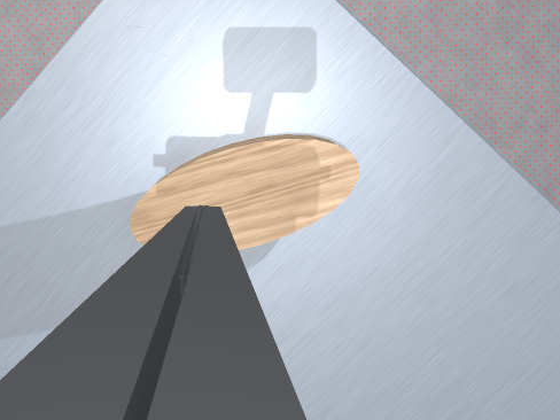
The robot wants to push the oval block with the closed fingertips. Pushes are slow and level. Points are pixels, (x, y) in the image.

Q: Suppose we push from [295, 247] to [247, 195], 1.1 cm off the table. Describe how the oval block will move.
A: It slides along with almost no turn.
